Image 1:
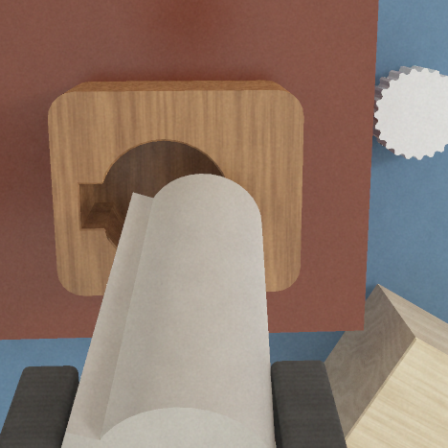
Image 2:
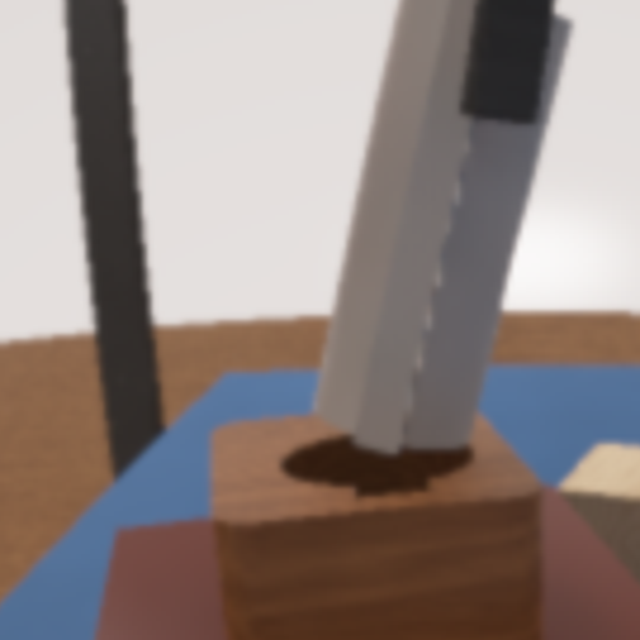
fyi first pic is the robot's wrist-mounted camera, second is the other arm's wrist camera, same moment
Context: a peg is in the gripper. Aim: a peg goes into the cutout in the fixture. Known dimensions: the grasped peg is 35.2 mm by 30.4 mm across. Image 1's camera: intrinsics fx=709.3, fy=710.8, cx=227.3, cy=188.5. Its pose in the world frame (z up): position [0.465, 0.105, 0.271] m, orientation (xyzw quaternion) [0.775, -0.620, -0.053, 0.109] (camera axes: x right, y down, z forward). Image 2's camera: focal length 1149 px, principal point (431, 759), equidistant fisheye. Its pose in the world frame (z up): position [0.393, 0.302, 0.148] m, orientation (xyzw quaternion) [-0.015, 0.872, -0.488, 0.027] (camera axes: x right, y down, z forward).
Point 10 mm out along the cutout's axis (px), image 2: (374, 403)
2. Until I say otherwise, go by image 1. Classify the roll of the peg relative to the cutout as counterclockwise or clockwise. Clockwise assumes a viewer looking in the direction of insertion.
Clockwise
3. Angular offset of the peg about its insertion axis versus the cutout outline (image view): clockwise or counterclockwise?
clockwise
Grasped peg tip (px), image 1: (203, 225)
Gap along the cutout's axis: 3.8 mm
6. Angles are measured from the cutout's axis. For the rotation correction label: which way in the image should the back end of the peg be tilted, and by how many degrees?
Right, 3°
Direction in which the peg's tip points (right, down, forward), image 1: [0.01, -0.46, 0.89]
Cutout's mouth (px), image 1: (164, 205)
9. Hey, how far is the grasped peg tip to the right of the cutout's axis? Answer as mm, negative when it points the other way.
10.4
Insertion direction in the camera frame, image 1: [-0.05, -0.24, 0.97]
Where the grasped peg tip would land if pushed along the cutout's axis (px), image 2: (393, 440)
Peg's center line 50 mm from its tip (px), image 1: (193, 353)
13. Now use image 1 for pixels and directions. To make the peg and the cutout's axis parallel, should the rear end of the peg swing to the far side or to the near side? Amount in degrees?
Near side, 14°
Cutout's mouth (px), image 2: (376, 457)
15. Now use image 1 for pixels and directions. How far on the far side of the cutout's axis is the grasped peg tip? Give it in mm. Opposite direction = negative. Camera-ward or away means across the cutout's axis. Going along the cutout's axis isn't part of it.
4.2
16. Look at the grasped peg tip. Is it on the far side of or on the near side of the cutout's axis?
Far side
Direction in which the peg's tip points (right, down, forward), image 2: [-0.21, 0.82, 0.53]
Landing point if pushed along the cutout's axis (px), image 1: (203, 221)
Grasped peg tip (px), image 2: (392, 420)
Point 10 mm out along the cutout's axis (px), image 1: (163, 216)
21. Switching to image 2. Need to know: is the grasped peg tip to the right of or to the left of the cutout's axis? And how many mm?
Right, 3.2 mm
